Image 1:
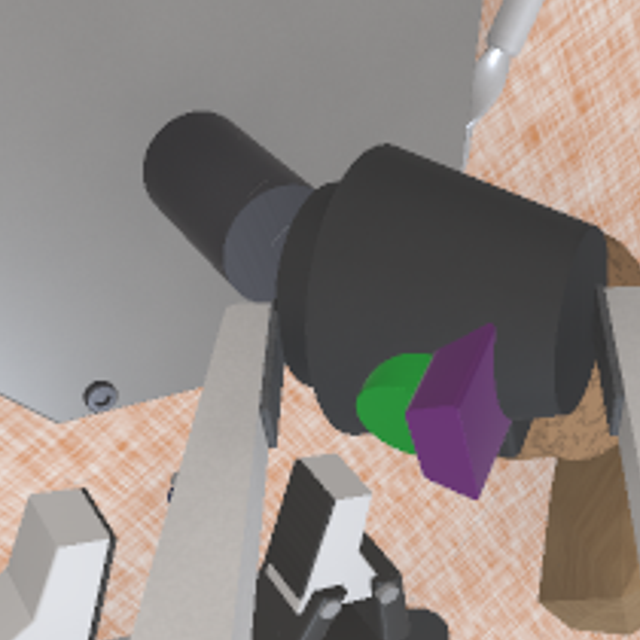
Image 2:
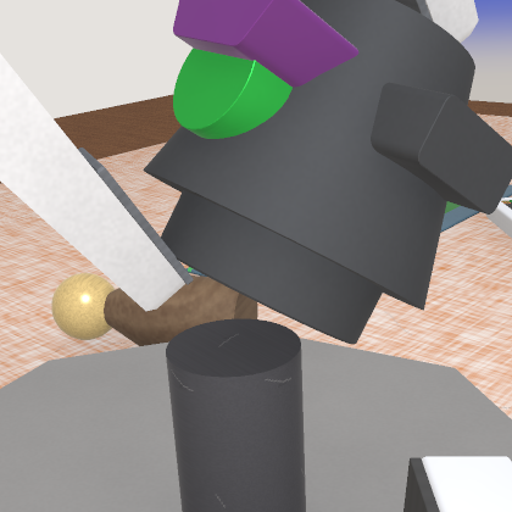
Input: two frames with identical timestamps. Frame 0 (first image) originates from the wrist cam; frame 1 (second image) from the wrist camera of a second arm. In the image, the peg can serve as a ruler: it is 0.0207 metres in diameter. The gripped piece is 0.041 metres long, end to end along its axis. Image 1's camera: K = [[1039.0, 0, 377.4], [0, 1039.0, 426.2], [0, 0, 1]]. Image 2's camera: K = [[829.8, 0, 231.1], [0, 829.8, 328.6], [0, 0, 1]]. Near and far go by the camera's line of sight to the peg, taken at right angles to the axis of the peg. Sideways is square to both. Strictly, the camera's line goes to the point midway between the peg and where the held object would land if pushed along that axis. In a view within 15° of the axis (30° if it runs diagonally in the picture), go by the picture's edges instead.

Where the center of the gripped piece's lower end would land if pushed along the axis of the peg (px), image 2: [258, 351]
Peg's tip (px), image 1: [282, 246]
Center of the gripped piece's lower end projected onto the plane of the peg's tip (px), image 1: [299, 261]
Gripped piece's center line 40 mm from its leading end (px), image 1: [574, 320]
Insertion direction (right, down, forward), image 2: [0.06, 0.91, 0.41]
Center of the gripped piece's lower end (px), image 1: [326, 286]

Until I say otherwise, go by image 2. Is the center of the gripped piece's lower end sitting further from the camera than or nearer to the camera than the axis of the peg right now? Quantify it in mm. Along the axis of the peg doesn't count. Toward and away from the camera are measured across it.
Nearer, 2.5 mm

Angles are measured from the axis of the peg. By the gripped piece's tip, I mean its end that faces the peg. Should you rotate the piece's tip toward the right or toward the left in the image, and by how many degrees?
Toward the right, 30°

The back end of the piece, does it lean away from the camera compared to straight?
Yes

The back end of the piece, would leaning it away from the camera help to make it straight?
No
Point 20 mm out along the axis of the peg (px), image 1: [344, 303]
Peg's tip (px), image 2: [233, 345]

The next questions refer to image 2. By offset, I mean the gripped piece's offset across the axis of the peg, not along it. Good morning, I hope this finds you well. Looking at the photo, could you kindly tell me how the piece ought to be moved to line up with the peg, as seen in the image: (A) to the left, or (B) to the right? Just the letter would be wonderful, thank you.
A
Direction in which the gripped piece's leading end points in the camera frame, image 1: [-0.90, -0.18, 0.40]
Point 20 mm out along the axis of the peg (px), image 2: [224, 219]
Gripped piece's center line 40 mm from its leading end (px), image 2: [382, 41]
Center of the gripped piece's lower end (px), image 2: [255, 294]
